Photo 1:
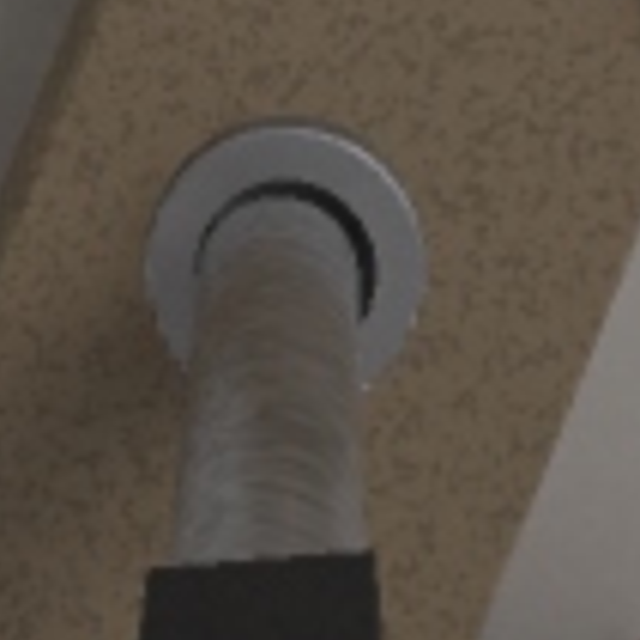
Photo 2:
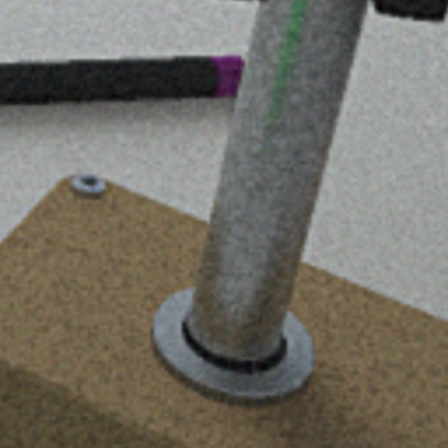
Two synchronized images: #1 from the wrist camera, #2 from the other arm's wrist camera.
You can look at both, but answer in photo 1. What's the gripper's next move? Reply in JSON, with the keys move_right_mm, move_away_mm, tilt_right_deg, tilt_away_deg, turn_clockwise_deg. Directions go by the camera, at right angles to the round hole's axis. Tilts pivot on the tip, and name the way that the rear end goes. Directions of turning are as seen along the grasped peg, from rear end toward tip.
{"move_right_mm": 0.6, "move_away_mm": 0.5, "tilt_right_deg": 0, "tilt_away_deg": 0, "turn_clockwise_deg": 0}
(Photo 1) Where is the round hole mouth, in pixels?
(285, 272)
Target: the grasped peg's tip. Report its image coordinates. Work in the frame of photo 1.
(278, 280)
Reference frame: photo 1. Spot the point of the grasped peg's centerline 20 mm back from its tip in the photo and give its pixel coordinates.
(272, 426)
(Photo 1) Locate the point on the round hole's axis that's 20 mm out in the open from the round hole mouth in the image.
(280, 416)
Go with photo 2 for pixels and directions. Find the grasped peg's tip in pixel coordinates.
(233, 328)
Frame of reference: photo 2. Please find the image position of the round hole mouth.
(234, 336)
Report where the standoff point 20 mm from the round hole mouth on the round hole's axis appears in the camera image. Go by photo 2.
(260, 231)
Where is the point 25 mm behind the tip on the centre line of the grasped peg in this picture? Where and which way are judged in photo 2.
(266, 193)
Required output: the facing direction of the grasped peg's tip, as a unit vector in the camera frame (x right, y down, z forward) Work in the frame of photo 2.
[-0.09, 0.87, 0.49]
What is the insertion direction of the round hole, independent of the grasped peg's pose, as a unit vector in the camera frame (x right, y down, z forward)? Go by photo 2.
[-0.09, 0.87, 0.49]
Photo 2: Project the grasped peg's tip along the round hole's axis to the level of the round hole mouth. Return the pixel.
(231, 338)
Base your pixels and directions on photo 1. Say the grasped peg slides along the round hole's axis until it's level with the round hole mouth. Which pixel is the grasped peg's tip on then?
(278, 266)
